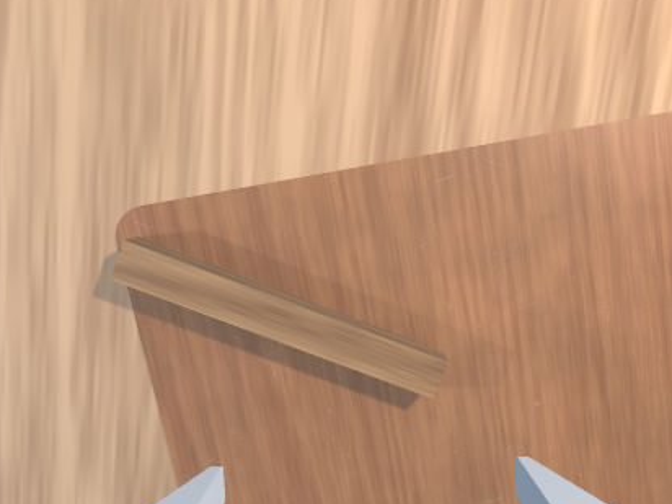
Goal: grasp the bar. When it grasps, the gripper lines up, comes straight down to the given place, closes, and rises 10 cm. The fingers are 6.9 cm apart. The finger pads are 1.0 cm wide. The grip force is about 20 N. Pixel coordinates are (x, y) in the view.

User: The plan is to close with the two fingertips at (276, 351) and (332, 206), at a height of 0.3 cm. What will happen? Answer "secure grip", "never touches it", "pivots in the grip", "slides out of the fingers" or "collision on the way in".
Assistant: secure grip
